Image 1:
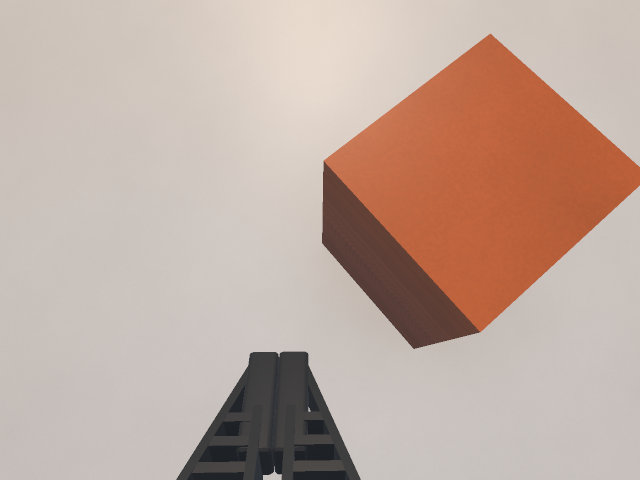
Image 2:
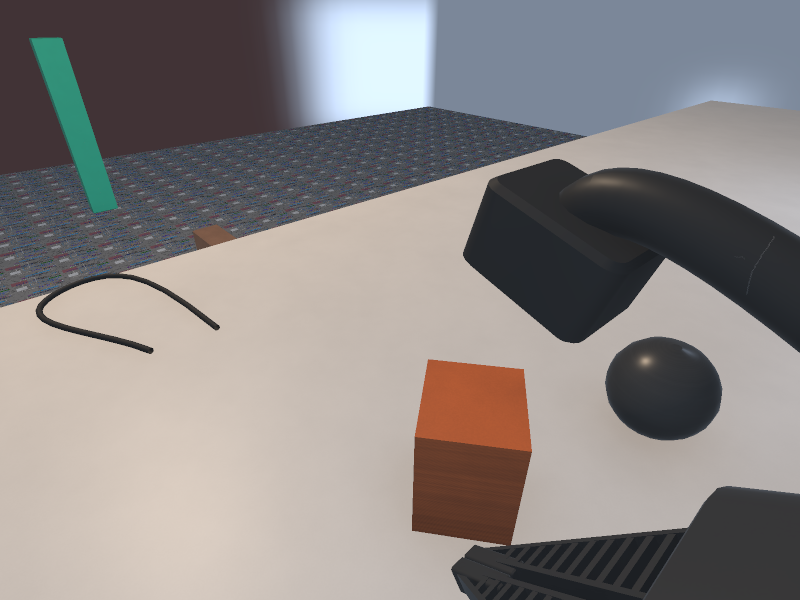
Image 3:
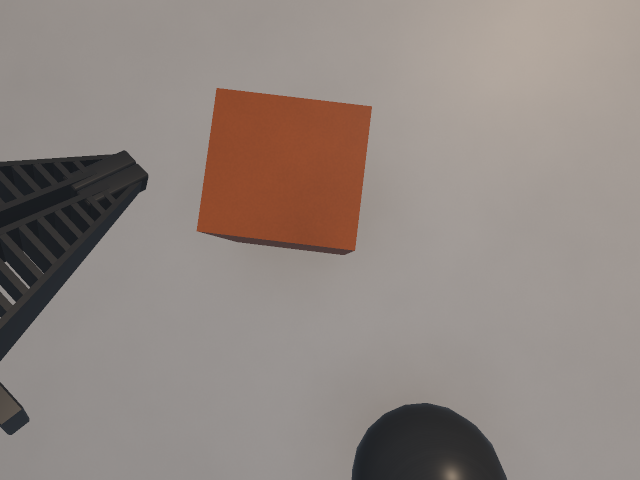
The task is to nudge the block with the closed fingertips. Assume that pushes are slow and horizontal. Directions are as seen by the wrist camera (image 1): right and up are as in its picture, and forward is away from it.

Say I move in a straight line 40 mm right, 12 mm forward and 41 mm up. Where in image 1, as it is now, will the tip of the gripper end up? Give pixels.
(426, 206)

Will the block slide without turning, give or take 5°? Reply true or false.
false

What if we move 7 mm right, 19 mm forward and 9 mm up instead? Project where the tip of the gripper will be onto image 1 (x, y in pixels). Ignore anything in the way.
(308, 316)

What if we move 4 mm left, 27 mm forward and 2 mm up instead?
(275, 333)

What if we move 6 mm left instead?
(255, 364)

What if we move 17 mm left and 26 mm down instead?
(213, 465)

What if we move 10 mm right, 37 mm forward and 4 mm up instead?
(320, 323)
